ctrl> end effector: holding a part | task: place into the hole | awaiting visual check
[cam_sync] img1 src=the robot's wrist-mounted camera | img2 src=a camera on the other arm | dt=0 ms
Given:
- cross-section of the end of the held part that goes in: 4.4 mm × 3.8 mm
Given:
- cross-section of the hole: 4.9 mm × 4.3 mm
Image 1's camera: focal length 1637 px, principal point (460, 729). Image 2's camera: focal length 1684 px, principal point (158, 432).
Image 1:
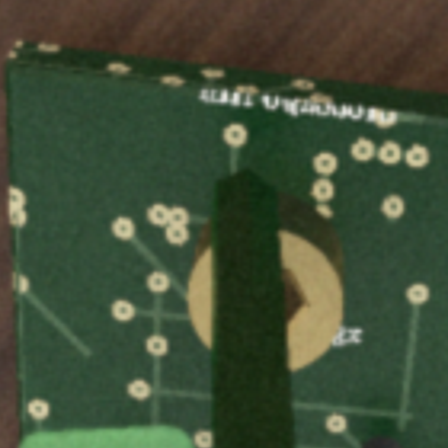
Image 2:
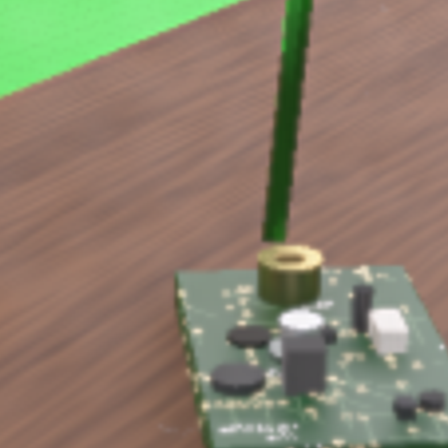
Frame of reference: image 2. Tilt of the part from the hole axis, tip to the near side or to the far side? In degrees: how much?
0°

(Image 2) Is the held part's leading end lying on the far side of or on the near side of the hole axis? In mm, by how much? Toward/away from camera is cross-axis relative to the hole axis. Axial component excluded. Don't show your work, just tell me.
far side, 6.5 mm
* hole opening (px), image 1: (265, 303)
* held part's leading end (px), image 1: (244, 200)
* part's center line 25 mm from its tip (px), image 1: (250, 393)
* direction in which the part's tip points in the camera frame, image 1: [-0.11, -0.64, 0.76]
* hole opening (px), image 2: (289, 257)
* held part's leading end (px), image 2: (273, 240)
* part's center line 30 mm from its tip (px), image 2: (293, 57)
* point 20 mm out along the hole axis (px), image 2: (294, 135)
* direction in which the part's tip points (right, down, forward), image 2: [-0.07, 0.88, 0.47]
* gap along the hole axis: 0.3 mm
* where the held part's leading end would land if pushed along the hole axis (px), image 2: (273, 241)
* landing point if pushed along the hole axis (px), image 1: (244, 198)

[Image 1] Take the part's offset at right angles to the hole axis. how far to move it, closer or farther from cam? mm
farther, 6.7 mm

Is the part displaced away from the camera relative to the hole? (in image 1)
No
